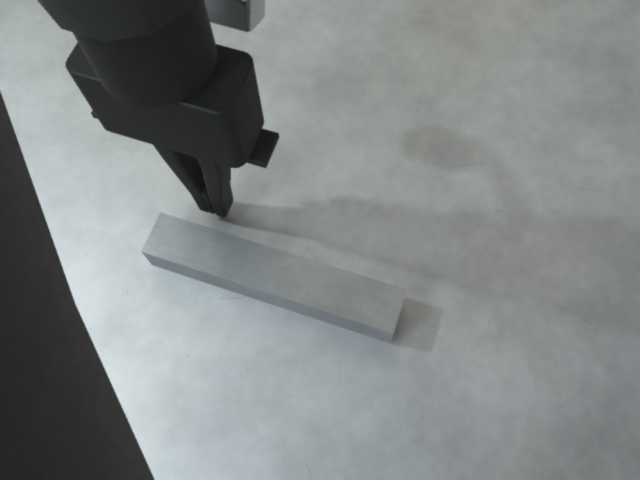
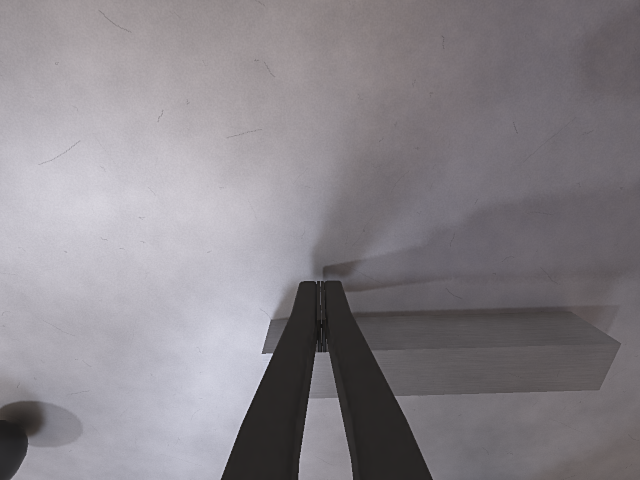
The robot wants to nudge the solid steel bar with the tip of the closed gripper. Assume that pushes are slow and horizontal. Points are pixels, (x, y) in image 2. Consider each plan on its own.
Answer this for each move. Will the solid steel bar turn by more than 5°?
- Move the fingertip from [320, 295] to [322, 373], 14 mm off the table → Yes.
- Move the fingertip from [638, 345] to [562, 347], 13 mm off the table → No.
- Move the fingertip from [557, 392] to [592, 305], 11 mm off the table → Yes.
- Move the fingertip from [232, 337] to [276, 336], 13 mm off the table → No.
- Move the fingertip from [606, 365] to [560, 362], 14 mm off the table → No.
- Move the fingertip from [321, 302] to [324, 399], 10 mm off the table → Yes.
